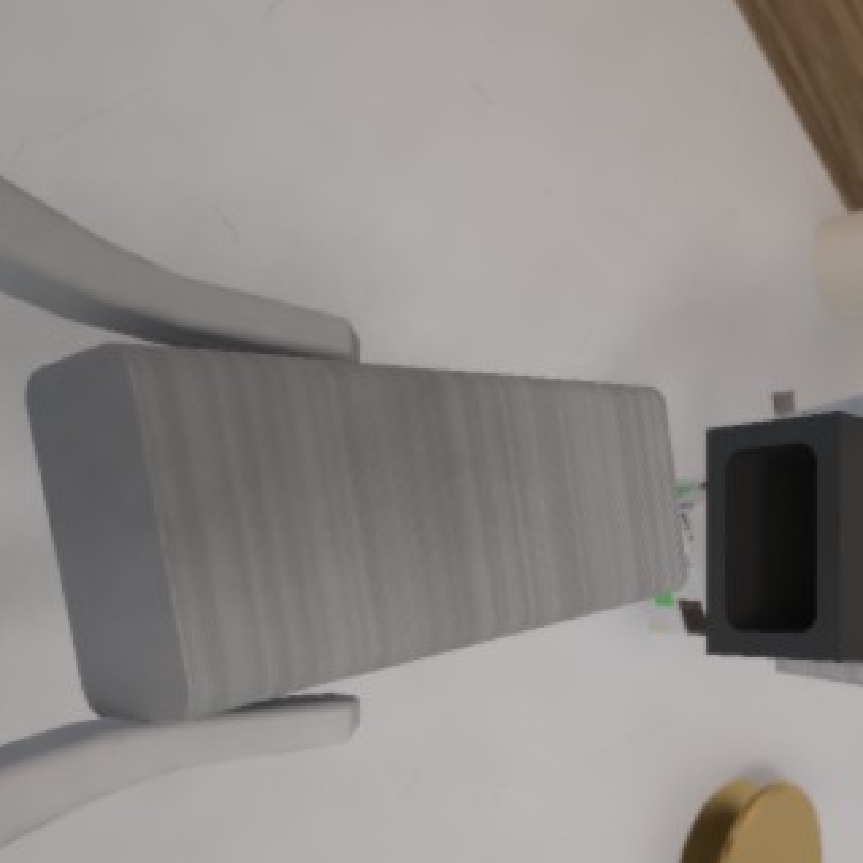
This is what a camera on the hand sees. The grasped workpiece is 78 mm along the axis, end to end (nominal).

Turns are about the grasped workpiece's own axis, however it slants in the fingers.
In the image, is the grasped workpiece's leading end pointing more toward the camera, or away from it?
away
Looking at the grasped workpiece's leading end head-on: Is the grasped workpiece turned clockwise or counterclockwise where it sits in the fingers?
clockwise
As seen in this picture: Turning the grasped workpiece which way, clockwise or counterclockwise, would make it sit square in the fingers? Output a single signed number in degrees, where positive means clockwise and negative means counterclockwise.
3
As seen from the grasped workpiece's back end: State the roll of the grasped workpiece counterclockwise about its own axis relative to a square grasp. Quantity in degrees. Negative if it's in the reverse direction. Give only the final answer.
3
